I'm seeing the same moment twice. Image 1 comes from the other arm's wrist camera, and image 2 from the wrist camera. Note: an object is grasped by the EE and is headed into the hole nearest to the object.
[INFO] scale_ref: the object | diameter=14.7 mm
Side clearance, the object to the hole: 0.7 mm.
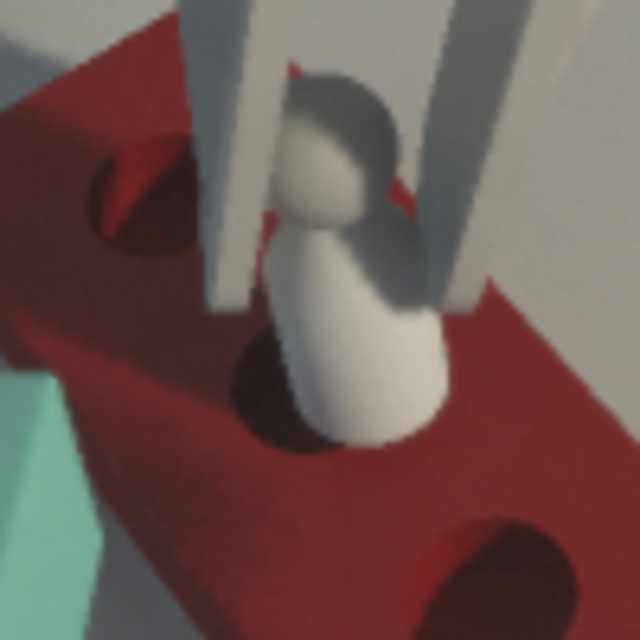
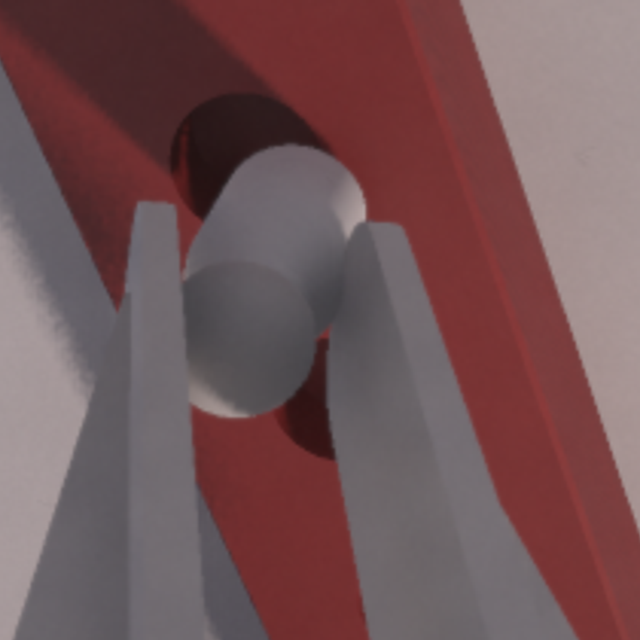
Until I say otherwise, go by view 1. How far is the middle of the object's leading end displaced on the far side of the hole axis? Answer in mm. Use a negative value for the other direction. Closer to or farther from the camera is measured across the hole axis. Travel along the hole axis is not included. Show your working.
View 1: leading end at (372, 386), hole at (313, 381)
View 2: leading end at (293, 213), hole at (246, 166)
Let g be the gap along the axis, d the offset away from view 1's camera, and s the offset to the right in view 1
s ≈ 5.3 mm
In view 1 it looks -1.9 mm out along the axis: 0.55 g + 0.84 d - 0.02 s = -1.9
In view 2 it looks 2.2 mm out along the axis: 0.45 g - 0.82 d - 0.36 s = 2.2
Solving: g = 2.4 mm, d = -3.7 mm
Answer: -3.7
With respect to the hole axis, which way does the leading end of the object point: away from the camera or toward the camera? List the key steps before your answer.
Leading end at (372, 386)
30 mm back along its center line: (325, 166)
If it were straight, that would be at (326, 197)
The difference has a component of 31.5 px away from the camera
At about 9.38 px/mm, that's 31.5 / 9.38 = 3.4 mm
Its tail end leans asin(3.4 / 30) = 7° that way, so its leading end points toward the camera
Answer: toward
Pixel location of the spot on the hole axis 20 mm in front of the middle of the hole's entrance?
(279, 263)
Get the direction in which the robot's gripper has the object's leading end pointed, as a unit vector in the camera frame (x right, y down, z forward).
[0.03, 0.64, 0.77]
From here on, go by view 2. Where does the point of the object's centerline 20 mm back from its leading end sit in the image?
(260, 286)
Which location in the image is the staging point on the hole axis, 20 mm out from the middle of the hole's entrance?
(204, 255)
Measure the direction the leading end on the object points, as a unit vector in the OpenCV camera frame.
[0.26, -0.41, 0.87]
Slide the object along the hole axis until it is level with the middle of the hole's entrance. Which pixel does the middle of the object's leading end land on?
(297, 203)
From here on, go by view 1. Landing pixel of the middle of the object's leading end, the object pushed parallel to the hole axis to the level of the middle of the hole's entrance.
(375, 399)
